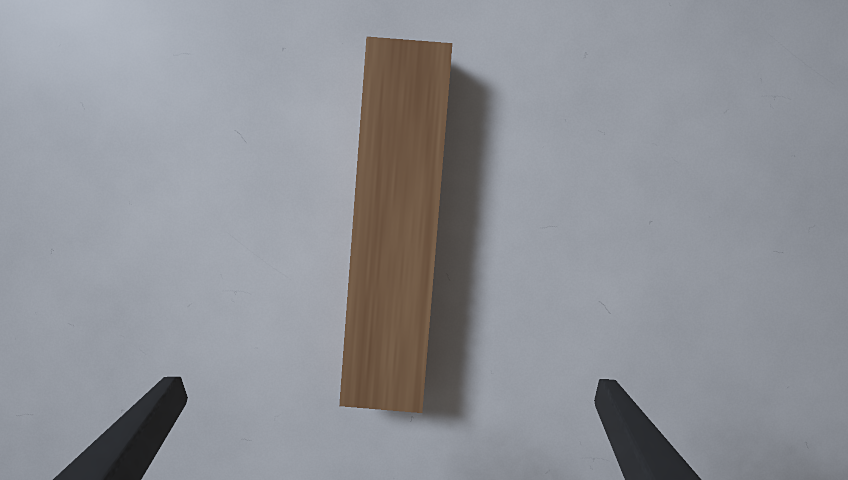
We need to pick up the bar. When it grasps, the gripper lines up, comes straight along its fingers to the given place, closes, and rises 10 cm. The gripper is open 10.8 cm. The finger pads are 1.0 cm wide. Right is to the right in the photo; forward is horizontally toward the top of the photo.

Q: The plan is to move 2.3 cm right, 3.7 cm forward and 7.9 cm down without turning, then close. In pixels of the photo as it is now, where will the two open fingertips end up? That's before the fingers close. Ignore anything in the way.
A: (333, 236) and (584, 236)

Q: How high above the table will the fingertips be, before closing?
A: 1.3 cm

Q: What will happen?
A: It's held firmly, and lifts cleanly.
